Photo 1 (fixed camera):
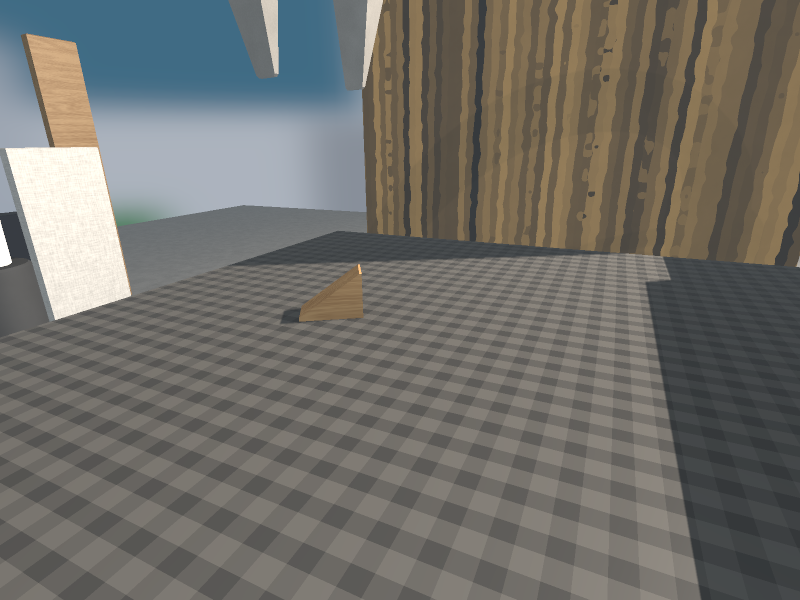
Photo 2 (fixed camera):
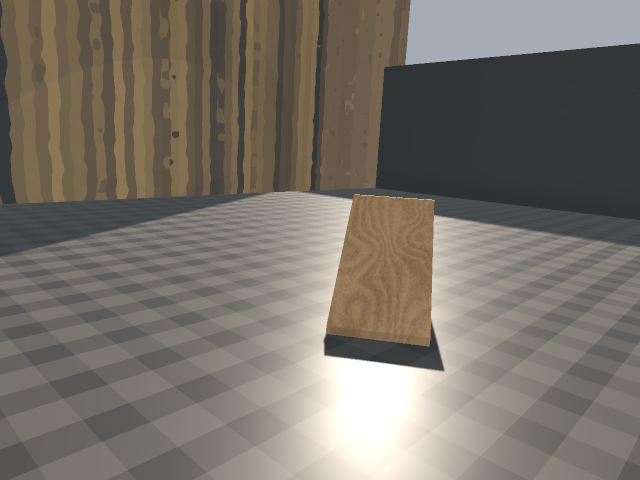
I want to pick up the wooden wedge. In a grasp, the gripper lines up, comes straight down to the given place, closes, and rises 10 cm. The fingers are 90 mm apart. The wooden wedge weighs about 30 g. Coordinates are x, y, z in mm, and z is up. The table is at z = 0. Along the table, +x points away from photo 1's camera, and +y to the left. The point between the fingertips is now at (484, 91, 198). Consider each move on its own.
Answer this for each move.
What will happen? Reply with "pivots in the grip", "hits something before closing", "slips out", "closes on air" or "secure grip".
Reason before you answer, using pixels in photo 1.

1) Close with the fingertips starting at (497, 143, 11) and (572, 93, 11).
Open fingertips: (278, 310) and (341, 285)
Their height above the table: 11 mm
Way in: clear.
The fingers overlap it by 7 mm from their tips.
They meet a corner or a slope.
That's too steep for friction to hold.
Answer: slips out

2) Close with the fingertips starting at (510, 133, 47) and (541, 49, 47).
Open fingertips: (288, 269) and (380, 259)
Their height above the table: 47 mm
Way in: clear.
Between the pads: nothing. They close 4 mm short of it.
Answer: closes on air
